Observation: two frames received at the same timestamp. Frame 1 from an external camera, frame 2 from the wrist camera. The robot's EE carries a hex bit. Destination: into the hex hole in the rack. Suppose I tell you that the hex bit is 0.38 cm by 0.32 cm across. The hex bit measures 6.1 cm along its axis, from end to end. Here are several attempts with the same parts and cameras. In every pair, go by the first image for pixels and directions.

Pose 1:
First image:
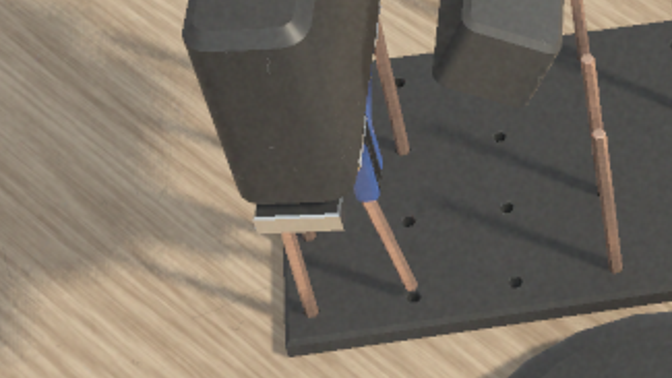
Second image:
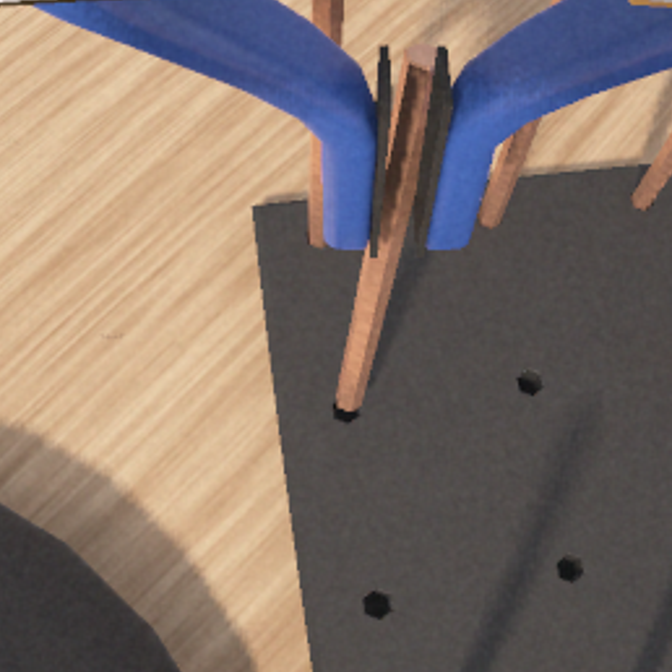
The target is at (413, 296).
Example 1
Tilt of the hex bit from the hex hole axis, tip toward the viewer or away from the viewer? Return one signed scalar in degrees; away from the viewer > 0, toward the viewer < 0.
-6
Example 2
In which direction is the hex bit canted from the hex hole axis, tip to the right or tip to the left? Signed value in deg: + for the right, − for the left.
9
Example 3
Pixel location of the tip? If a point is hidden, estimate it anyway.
(412, 286)
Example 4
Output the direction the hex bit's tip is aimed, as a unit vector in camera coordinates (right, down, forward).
[0.21, 0.69, 0.69]

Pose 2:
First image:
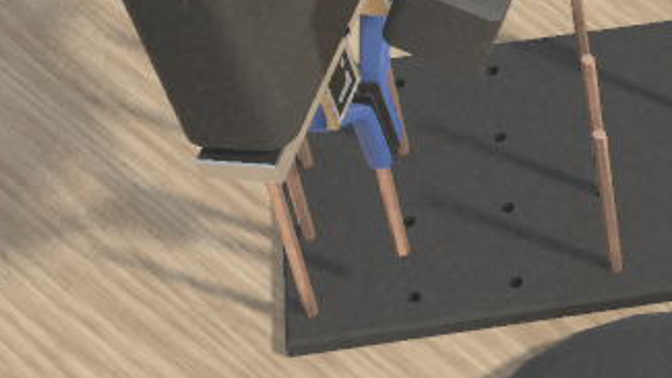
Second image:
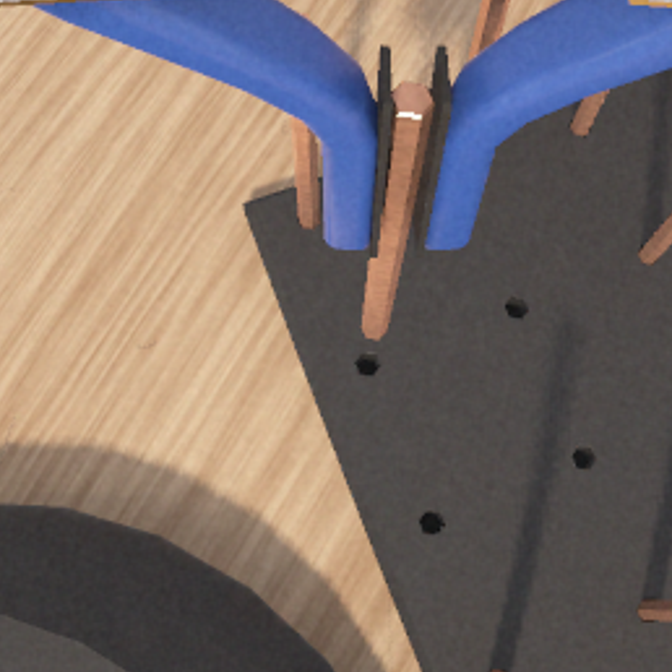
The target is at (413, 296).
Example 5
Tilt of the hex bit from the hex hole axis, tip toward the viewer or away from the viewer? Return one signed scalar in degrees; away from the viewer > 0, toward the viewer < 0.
0
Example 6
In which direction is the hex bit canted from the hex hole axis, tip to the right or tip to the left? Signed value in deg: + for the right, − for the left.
0
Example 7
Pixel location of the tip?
(402, 251)
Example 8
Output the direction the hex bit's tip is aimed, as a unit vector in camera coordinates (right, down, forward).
[0.03, 0.67, 0.74]

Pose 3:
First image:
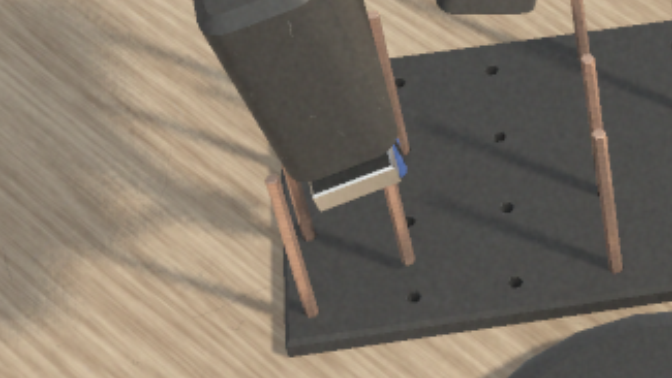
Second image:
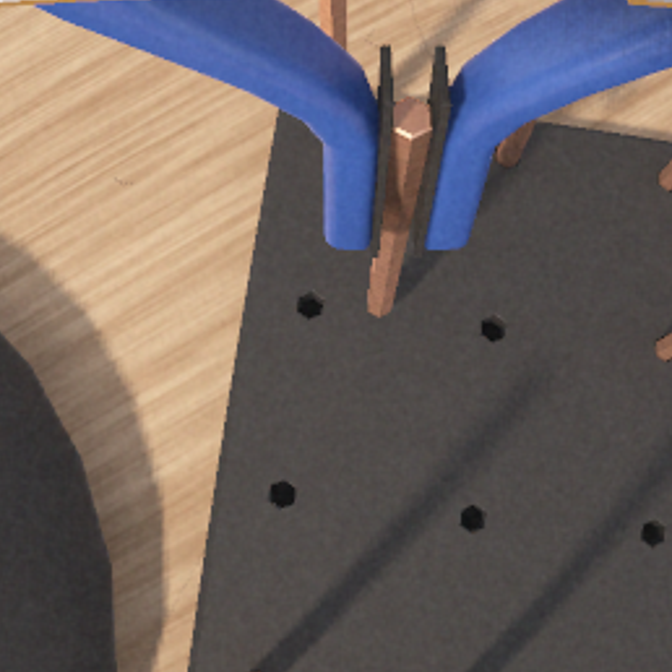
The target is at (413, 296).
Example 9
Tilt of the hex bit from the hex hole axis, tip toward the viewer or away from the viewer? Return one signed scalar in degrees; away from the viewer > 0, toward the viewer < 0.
0
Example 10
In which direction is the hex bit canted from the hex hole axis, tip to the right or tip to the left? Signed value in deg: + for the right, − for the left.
0
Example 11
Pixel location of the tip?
(408, 261)
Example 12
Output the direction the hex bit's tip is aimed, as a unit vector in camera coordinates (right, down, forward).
[0.03, 0.66, 0.75]

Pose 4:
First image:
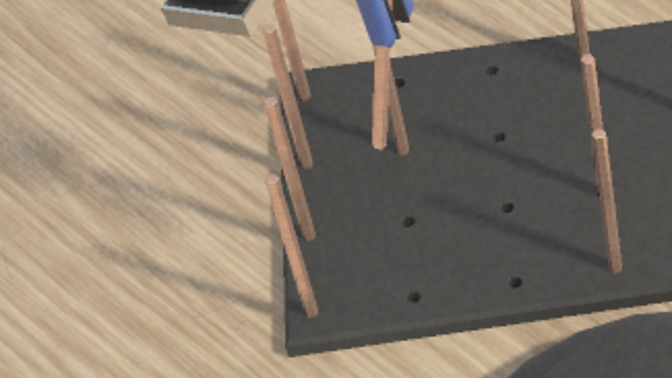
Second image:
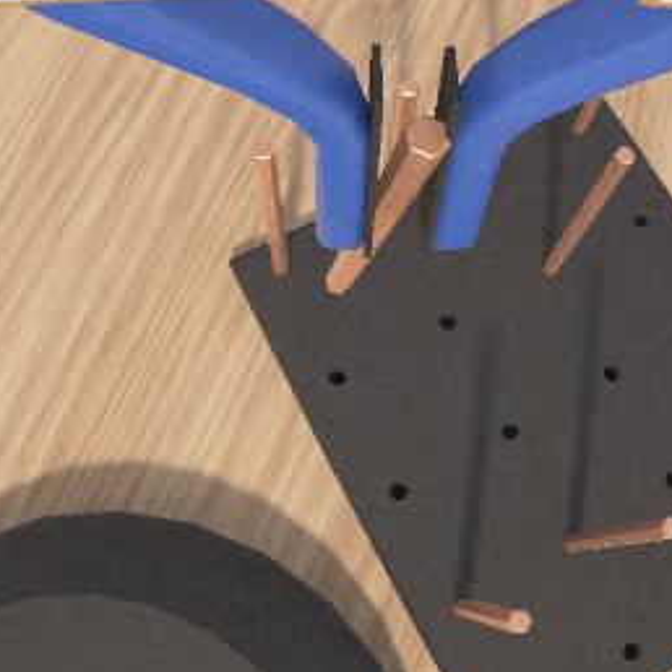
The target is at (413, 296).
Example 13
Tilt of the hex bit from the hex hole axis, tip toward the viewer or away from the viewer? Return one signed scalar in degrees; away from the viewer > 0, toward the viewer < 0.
0
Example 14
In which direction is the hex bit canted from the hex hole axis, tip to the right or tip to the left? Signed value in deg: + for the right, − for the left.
-10
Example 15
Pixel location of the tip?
(379, 145)
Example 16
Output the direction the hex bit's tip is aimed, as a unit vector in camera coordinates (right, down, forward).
[-0.15, 0.70, 0.70]

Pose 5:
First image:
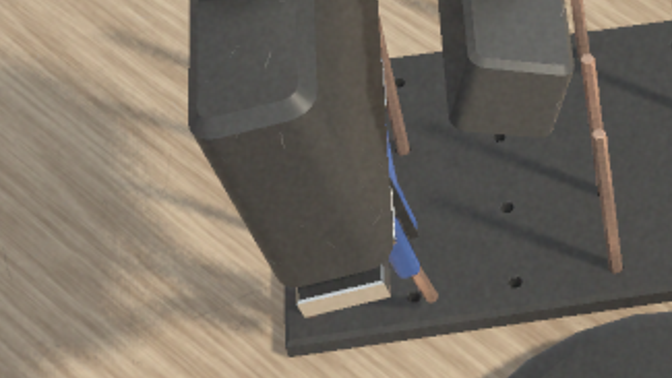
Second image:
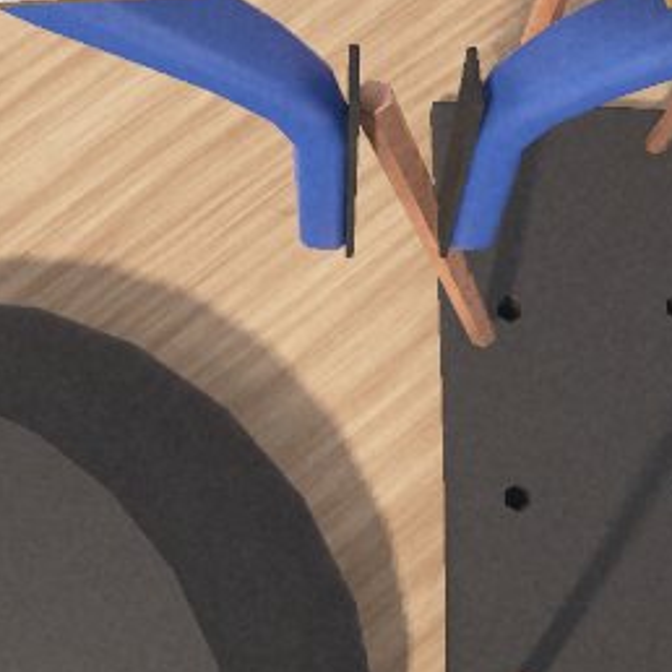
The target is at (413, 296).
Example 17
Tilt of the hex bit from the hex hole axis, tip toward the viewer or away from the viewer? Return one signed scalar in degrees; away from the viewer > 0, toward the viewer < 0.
17
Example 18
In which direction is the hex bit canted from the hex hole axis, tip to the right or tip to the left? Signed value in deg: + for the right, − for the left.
7
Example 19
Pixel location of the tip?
(431, 297)
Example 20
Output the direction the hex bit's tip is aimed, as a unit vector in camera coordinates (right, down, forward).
[0.07, 0.39, 0.92]
